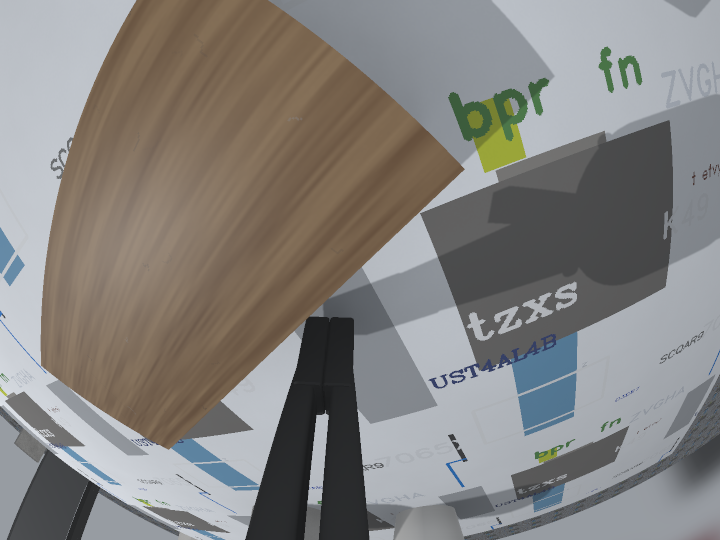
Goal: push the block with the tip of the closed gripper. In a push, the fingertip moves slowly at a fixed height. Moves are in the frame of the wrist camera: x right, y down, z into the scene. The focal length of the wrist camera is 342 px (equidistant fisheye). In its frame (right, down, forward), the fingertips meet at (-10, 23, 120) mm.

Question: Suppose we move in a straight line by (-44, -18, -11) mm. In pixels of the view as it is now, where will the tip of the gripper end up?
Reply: (201, 284)

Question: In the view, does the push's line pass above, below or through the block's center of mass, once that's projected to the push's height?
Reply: Below it

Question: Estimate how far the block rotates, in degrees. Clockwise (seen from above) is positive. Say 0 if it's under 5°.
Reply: 22
